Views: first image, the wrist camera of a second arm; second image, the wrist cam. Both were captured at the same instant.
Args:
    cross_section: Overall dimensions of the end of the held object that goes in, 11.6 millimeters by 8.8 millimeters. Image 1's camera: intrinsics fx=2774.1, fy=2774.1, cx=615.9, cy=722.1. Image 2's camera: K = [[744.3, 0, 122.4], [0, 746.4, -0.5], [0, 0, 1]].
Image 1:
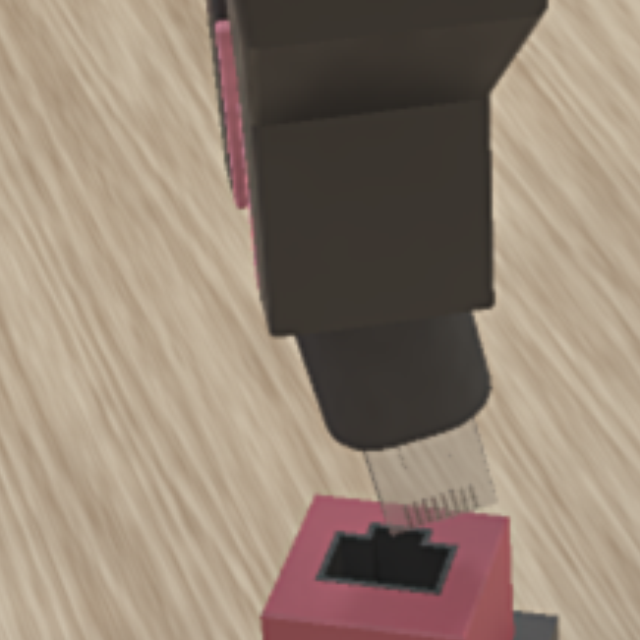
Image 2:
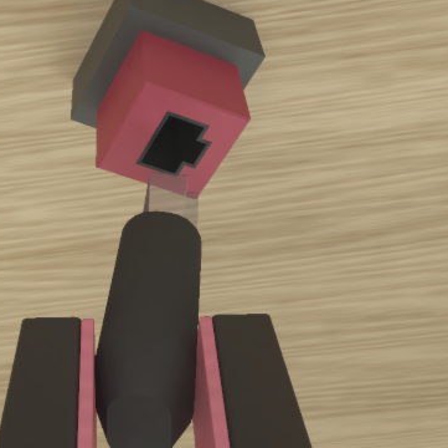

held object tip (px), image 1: (438, 498)
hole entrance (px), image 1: (387, 562)
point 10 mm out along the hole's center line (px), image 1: (381, 487)
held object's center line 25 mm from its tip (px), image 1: (385, 328)
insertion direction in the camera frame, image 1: [0.00, 0.75, 0.67]
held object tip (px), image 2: (167, 201)
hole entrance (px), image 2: (172, 144)
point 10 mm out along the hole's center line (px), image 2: (176, 183)
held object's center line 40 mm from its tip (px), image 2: (145, 380)
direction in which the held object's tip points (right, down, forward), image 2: [0.13, -0.32, 0.94]
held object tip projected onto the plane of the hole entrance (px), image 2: (164, 168)
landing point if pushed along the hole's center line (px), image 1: (442, 562)
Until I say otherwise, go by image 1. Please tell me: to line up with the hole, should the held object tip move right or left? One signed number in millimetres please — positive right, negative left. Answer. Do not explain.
-5.8
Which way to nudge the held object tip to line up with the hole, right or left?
left
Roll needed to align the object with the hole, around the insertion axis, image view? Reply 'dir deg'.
cw 24
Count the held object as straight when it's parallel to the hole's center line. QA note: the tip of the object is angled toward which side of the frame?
Right
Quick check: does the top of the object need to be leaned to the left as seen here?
No.
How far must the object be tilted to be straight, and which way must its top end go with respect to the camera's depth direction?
10 degrees, top end away from the camera
